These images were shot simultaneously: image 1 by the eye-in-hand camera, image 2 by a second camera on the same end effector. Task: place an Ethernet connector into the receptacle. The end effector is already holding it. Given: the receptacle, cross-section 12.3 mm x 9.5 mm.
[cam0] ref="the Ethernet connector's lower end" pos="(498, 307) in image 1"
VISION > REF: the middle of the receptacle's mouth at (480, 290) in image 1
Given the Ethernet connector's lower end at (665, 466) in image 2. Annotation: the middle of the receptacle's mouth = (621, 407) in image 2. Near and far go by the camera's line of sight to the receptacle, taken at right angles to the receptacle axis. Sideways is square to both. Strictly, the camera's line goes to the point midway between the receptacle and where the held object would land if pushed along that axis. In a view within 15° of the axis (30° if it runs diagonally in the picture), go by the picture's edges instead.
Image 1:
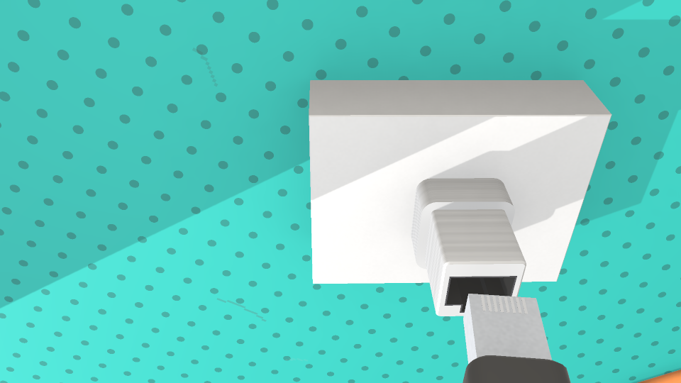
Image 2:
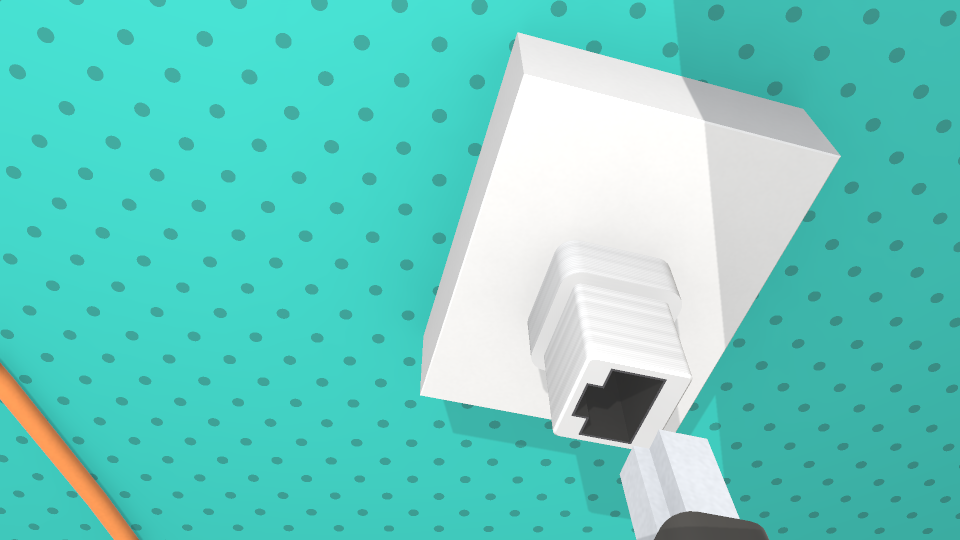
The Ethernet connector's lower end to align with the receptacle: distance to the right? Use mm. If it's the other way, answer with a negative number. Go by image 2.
-3.9
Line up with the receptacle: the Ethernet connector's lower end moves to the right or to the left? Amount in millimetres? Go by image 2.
Left, 3.9 mm
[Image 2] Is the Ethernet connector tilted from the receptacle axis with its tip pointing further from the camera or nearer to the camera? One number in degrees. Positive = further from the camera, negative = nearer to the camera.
5
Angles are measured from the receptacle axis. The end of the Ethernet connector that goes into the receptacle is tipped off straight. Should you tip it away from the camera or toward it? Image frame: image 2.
toward
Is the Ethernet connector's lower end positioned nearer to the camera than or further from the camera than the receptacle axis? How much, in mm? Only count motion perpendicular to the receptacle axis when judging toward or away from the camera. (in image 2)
Further, 3.1 mm
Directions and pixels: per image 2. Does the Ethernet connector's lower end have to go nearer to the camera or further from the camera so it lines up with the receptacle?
Nearer
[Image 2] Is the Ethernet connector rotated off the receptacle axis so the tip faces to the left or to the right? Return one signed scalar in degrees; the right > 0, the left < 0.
-3
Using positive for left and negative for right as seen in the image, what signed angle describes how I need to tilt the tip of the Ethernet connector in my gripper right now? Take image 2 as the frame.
-3°
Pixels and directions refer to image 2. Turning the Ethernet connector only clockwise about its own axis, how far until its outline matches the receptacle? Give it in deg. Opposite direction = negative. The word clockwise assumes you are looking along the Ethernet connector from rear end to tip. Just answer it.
0
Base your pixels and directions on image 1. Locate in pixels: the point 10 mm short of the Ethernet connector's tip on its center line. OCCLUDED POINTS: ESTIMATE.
(507, 354)
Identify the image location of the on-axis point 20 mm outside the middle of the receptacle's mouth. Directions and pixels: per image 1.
(506, 378)
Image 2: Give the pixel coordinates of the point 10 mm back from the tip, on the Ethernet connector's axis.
(685, 525)
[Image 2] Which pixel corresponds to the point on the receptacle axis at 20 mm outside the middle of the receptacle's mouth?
(648, 530)
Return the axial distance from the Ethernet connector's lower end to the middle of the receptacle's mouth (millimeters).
8.7 mm
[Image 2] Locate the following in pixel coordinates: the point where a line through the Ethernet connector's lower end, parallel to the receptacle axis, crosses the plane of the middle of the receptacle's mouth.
(652, 416)
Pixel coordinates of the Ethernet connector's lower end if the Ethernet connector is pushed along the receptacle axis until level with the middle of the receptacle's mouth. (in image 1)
(487, 272)
